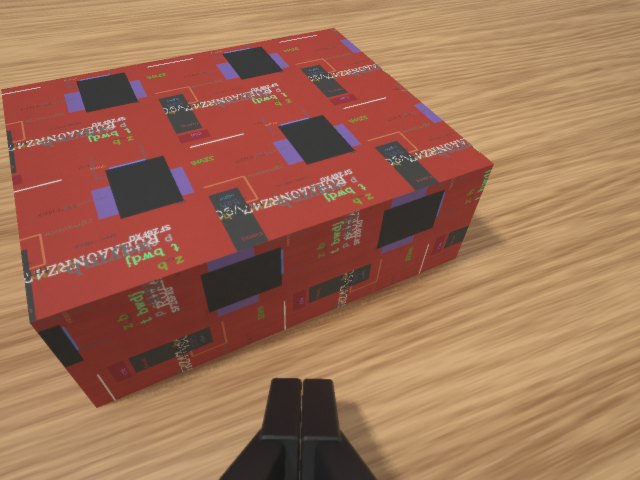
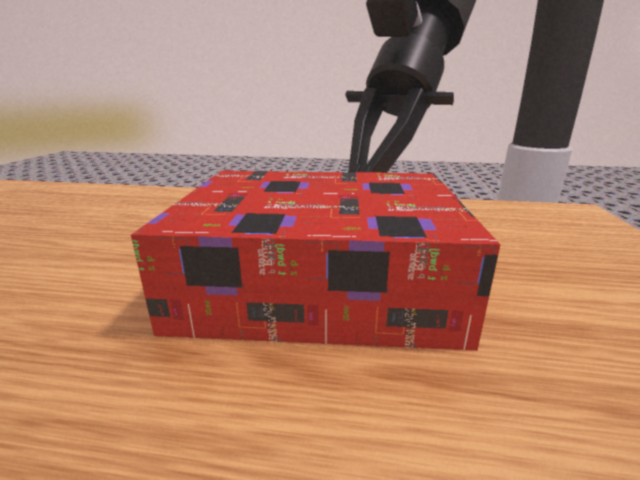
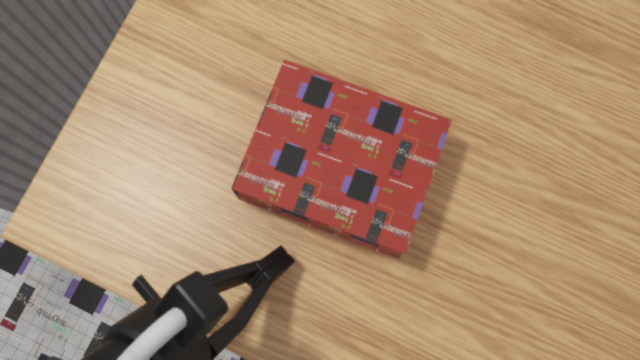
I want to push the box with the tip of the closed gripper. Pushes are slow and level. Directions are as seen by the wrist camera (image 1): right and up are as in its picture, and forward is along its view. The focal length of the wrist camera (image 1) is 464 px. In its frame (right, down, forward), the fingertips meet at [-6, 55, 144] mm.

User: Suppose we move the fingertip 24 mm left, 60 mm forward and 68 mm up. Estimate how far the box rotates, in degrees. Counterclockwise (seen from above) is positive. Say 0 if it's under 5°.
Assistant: 0

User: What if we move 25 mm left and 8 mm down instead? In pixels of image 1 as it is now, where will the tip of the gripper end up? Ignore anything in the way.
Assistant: [221, 445]
